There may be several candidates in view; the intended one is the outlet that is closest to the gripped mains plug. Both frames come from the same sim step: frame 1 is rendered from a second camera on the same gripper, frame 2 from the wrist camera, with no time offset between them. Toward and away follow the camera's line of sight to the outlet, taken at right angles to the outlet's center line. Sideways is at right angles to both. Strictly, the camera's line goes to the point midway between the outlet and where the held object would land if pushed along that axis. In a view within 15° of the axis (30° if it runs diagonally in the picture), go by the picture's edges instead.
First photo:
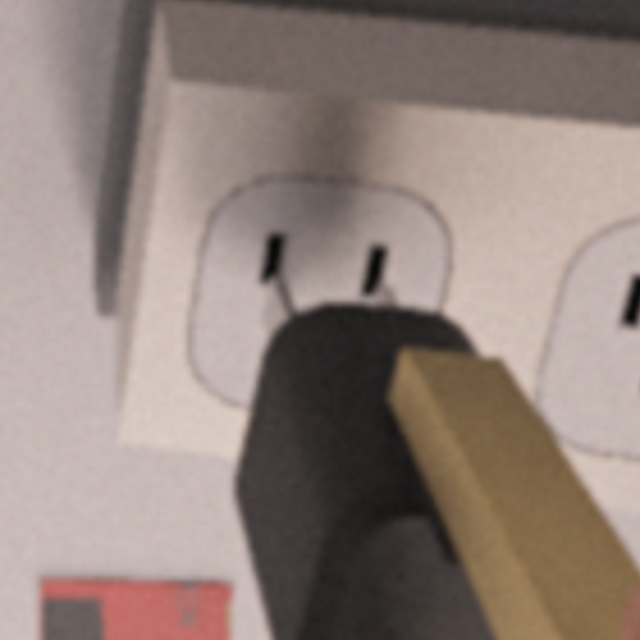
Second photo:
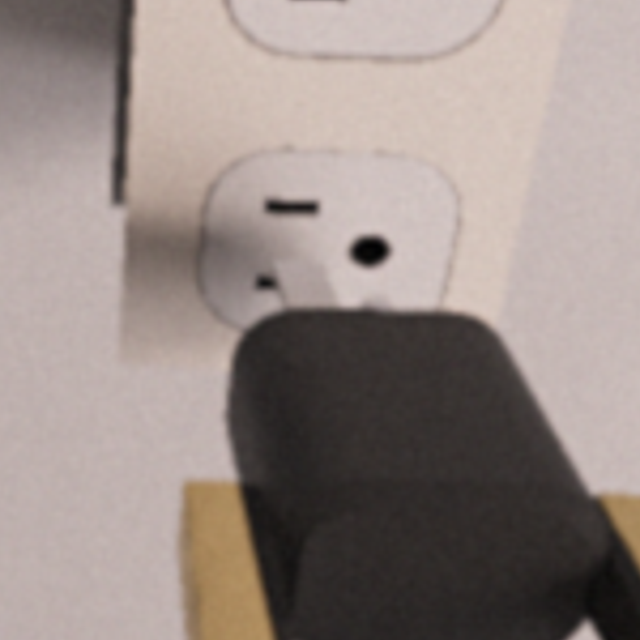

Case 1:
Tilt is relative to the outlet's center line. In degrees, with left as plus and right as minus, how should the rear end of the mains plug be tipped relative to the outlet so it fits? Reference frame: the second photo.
+6.9°
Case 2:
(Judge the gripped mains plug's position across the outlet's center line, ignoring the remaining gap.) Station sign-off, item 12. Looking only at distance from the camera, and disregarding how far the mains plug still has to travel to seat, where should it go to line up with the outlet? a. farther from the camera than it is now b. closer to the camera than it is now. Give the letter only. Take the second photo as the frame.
b
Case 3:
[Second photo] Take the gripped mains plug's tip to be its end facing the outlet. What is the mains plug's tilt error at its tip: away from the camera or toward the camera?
The tip is off by 4.0° away from the camera.
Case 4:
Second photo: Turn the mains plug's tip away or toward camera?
toward
